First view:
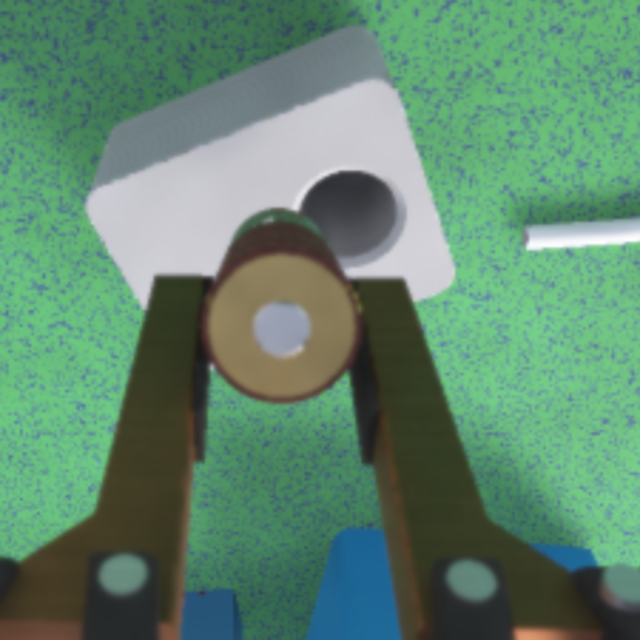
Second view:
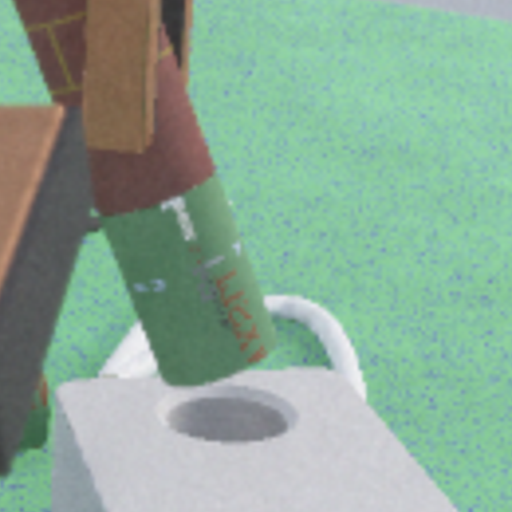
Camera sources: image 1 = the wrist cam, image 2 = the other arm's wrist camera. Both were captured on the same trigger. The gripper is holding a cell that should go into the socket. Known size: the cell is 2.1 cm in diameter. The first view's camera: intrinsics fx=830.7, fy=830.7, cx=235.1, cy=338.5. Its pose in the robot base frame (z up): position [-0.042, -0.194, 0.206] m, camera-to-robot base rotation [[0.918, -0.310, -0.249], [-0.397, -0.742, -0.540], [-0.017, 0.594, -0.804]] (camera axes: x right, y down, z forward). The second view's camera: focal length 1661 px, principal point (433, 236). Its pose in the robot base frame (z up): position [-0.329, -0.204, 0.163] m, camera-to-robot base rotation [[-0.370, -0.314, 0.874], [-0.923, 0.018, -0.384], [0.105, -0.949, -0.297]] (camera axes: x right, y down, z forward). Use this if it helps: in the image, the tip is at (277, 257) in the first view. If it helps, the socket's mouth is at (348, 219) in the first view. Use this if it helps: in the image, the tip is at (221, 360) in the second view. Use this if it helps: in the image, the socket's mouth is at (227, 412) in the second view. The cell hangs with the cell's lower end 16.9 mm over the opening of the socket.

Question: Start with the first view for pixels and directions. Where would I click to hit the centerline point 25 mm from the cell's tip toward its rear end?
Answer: (278, 275)

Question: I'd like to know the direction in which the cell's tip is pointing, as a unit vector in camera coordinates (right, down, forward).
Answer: [0.04, -0.22, 0.97]

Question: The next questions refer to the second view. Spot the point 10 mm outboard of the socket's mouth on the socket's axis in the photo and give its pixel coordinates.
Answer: (231, 362)

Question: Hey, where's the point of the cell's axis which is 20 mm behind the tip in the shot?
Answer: (181, 255)

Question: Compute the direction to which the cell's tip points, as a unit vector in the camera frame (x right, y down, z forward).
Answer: [0.30, 0.91, 0.30]

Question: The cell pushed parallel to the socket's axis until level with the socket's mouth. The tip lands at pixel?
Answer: (214, 449)

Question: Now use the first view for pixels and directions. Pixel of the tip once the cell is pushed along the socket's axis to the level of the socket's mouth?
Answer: (276, 219)

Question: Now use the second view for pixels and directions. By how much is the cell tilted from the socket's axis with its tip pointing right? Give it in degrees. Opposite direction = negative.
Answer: 23

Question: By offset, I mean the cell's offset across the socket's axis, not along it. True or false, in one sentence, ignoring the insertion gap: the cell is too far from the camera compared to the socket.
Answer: False, it is not too far from the camera.

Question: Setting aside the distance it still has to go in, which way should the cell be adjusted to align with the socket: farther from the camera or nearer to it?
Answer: Farther

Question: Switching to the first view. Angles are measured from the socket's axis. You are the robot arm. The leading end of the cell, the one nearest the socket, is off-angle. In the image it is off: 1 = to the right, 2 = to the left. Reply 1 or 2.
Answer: 2
